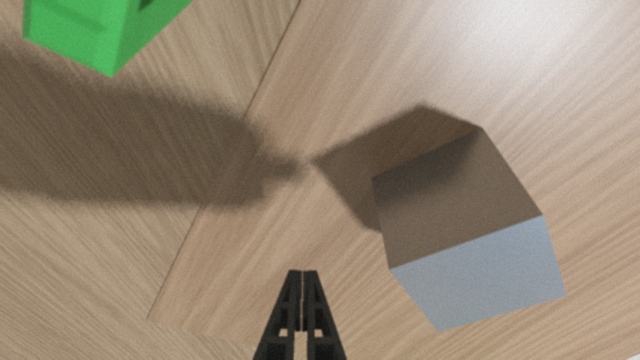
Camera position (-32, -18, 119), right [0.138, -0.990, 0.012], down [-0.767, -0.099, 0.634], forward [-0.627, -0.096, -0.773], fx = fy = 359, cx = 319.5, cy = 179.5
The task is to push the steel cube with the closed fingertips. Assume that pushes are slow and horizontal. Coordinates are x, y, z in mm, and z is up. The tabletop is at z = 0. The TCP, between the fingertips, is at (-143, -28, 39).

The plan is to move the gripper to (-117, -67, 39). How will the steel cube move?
It slides, and turns clockwise by about 25° (seen from above).

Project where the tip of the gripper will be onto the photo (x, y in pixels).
(426, 239)

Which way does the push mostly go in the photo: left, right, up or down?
right

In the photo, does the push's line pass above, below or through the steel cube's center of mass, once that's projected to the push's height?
Above it

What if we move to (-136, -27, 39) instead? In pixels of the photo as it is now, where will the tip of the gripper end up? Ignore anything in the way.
(302, 265)

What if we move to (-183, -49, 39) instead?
(340, 334)
